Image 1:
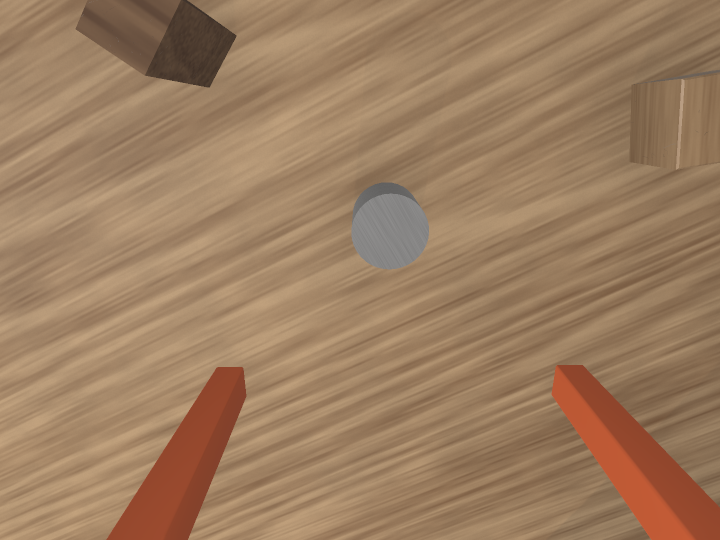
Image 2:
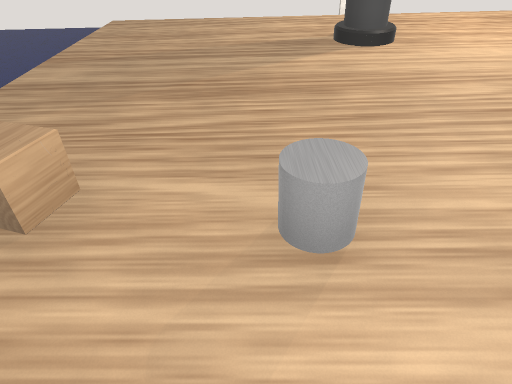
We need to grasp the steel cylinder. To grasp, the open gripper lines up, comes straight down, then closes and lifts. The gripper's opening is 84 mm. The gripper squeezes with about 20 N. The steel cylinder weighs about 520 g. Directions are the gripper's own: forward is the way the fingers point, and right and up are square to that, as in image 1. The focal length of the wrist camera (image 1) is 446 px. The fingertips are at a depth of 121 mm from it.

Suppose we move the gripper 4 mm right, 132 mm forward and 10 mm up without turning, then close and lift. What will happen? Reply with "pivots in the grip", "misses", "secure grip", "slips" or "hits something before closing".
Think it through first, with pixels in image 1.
Open fingertips: [310, 230] and [464, 229]
Their height above the table: 51 mm
Way in: clear.
Between the pads: nothing. They close 7 mm short of it.
Answer: misses
